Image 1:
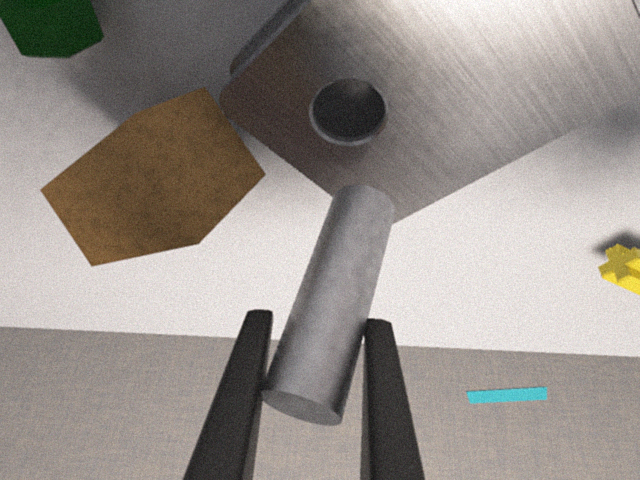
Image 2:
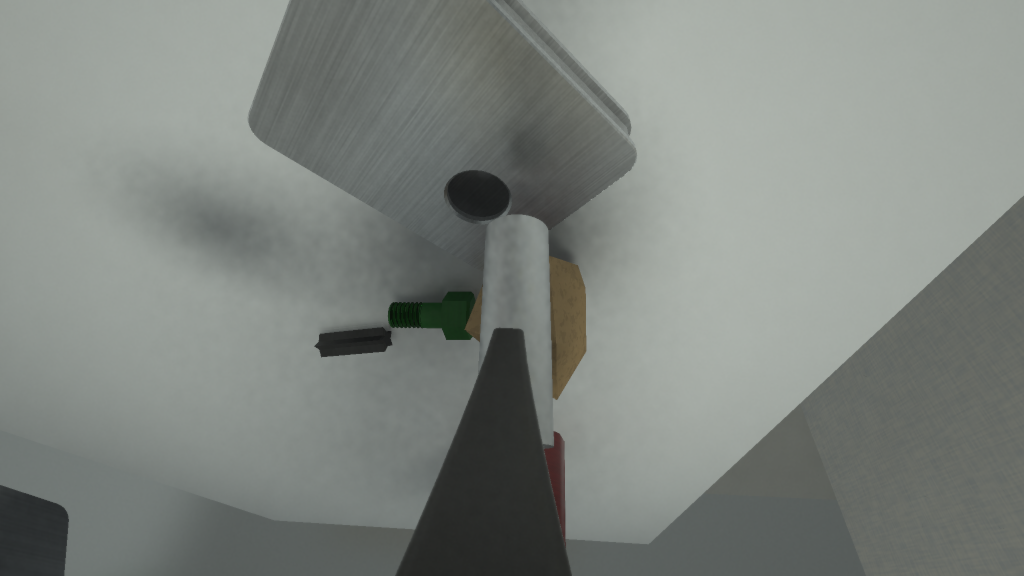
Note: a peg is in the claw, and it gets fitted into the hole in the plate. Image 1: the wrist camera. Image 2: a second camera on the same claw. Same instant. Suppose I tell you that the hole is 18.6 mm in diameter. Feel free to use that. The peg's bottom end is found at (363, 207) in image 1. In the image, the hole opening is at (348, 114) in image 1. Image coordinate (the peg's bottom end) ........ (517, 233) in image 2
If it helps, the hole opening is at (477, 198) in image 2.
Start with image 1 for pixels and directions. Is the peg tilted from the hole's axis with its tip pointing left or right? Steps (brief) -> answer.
Tip at (363, 207)
50 mm back along its center line: (300, 407)
If it were straight, that would be at (360, 415)
The difference has a component of 61.1 px left
At about 5.56 px/mm, that's 61.1 / 5.56 = 11.0 mm
Its rear end leans asin(11.0 / 50) = 13° that way, so its tip points right
Final answer: right
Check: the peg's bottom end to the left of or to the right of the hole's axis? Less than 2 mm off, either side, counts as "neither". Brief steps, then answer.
Tip at (363, 207), hole at (348, 114)
Gap along the axis ≈ 19.5 mm
Pushed straight in, it lands at (363, 155)
Its miss has a component of 16.2 px right
Scale that way ≈ 3.81 px/mm
Offset = 16.2 / 3.81 = 4.3 mm
Final answer: right
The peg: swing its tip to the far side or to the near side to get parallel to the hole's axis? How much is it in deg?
1 degree to the far side
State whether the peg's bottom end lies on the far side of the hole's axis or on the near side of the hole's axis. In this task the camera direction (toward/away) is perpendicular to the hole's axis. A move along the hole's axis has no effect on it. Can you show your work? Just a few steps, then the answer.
Image 1: tip at (363, 207), hole at (348, 114)
Image 2: tip at (517, 233), hole at (477, 198)
Let g be the gap along the axis, d the offset away from image 1's camera, and s the offset to the right in image 1
s ≈ 4.3 mm
In image 1 it looks 22.0 mm out along the axis: 0.58 g + 0.81 d - 0.03 s = 22.0
In image 2 it looks 6.3 mm out along the axis: 0.65 g - 0.24 d - 0.72 s = 6.3
Solving: g = 19.4 mm, d = 13.4 mm
Final answer: far side
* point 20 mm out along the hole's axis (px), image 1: (346, 168)
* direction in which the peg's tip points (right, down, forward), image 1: [0.29, -0.77, 0.57]
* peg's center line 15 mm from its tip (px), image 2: (516, 286)
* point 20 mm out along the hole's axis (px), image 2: (468, 248)
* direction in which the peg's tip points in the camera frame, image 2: [0.02, -0.90, 0.44]
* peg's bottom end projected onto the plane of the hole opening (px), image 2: (521, 184)
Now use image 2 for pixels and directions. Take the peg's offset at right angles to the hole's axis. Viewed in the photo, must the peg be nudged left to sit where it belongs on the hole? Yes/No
Yes
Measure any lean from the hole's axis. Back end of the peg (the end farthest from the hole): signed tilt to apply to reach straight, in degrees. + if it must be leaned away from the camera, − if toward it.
-12°
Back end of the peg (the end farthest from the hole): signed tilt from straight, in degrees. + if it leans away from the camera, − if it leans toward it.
12°
